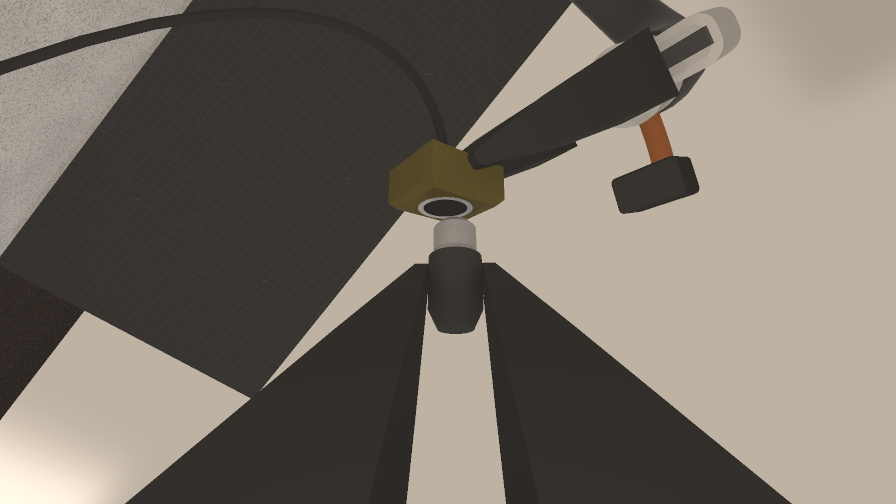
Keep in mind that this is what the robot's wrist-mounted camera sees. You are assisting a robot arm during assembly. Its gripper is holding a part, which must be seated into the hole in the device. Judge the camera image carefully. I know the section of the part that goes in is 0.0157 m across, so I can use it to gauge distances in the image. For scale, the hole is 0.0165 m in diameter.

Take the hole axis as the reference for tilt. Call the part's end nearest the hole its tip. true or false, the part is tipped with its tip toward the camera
false

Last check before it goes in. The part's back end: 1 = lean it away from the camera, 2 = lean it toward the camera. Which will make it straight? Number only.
1

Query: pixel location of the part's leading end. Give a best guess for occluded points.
(454, 223)

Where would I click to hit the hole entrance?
(445, 208)

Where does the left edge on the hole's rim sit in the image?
(423, 208)

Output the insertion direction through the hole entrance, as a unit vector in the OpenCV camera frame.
[0.00, -0.96, 0.29]

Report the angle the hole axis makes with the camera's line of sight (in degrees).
67

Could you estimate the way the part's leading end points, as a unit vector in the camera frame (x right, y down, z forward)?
[0.00, -0.91, 0.42]

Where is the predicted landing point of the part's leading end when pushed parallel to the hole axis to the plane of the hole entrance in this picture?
(454, 210)
